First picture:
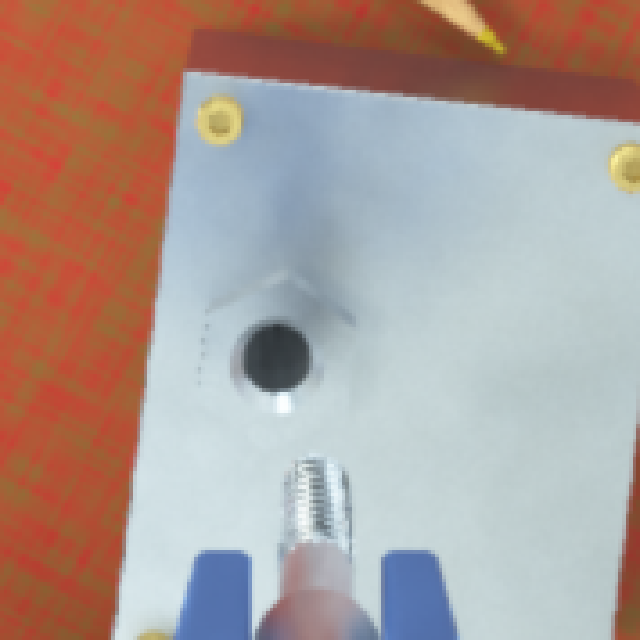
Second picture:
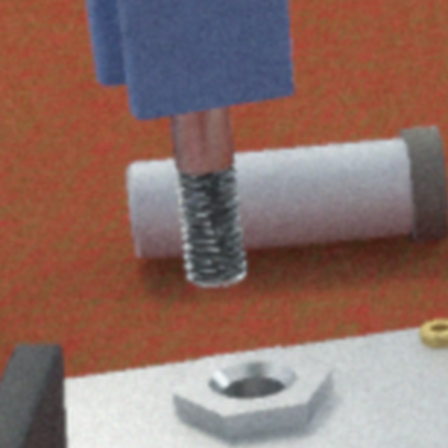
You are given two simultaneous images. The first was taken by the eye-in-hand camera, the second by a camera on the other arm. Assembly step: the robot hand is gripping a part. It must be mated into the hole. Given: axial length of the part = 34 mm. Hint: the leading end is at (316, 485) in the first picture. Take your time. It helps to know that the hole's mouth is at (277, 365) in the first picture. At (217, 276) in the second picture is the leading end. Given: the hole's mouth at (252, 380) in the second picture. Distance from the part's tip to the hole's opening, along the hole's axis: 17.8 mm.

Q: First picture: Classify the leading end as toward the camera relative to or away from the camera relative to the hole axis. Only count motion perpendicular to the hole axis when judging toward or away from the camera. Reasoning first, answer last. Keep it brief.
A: The first picture: leading end at (316, 485), hole at (277, 365)
The second picture: leading end at (217, 276), hole at (252, 380)
Let g be the gap along the axis, d the offset away from the first picture's camera, and s the offset to the right in the first picture
s ≈ 4.3 mm
In the first picture it looks 12.4 mm out along the axis: 0.46 g + 0.89 d - 0.02 s = 12.4
In the second picture it looks 13.9 mm out along the axis: 0.91 g - 0.12 d - 0.4 s = 13.9
Solving: g = 17.8 mm, d = 4.8 mm
Final answer: Away
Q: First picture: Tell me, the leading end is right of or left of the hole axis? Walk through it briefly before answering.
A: Leading end at (316, 485), hole at (277, 365)
Gap along the axis ≈ 17.8 mm
Pushed straight in, it lands at (311, 401)
Its miss has a component of 33.6 px right
Scale that way ≈ 7.78 px/mm
Offset = 33.6 / 7.78 = 4.3 mm
Final answer: Right
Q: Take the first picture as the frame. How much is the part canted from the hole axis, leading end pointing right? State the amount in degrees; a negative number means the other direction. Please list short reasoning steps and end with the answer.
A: Leading end at (316, 485)
20 mm back along its center line: (316, 606)
If it were straight, that would be at (322, 606)
The difference has a component of 6.4 px left
At about 9.96 px/mm, that's 6.4 / 9.96 = 0.6 mm
Its tail end leans asin(0.6 / 20) = 2° that way, so its leading end points right
Final answer: 2
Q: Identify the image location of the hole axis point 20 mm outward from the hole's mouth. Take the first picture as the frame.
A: (277, 456)
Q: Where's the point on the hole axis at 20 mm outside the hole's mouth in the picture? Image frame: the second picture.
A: (240, 244)
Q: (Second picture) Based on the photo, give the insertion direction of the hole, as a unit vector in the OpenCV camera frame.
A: [0.06, 0.90, 0.43]
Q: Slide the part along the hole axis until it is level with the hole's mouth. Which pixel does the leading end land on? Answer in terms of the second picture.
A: (229, 399)
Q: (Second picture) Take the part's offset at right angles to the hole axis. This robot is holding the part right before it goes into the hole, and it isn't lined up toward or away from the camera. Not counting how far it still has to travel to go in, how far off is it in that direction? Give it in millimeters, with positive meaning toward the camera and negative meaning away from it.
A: +5.5 mm
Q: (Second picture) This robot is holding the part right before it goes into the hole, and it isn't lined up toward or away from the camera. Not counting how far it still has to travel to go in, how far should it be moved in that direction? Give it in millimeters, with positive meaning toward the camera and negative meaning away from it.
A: -5.5 mm
